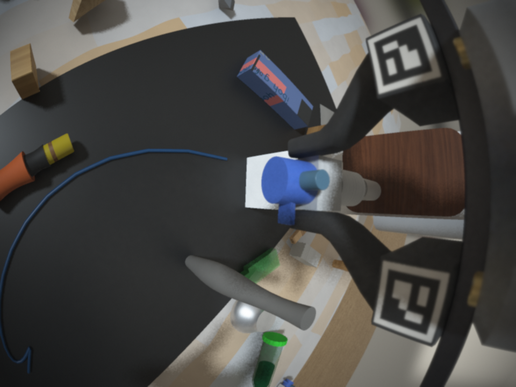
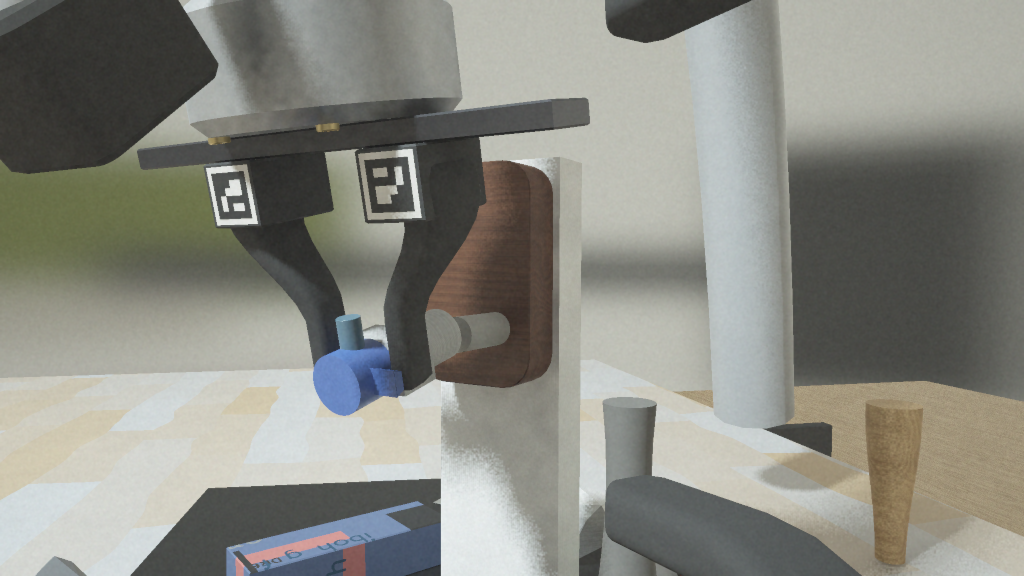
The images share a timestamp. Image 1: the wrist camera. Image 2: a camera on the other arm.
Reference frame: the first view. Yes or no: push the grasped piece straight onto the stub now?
No. Swing the grasped piece's rear end 12° toward the viewer, pivoting on its leading end. Move the grasped piece 0.7 mm toward the top of the picture and 1.5 mm away from the viewer. Then push it straight on.
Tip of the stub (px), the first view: [357, 188]
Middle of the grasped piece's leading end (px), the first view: [352, 189]
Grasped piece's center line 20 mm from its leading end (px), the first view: [323, 185]
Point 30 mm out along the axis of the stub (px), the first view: [329, 184]
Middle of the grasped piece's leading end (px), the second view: [440, 333]
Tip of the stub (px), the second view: [456, 334]
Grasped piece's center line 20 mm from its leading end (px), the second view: [399, 354]
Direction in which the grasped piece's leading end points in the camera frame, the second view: [0.51, -0.24, 0.82]
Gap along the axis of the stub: 10.0 mm
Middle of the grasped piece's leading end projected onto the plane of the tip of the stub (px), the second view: [458, 330]
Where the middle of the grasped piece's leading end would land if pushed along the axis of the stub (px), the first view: [359, 190]
